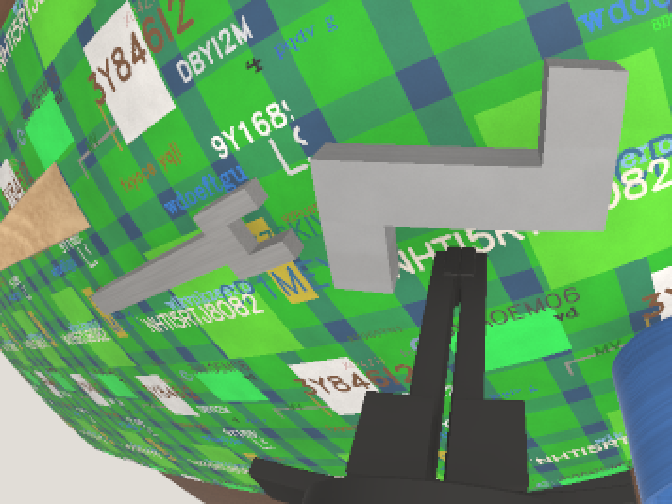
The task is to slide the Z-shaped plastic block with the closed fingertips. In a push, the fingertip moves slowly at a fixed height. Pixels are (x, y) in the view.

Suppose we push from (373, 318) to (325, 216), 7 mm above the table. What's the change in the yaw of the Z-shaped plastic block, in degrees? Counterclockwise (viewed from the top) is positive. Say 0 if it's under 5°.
-22
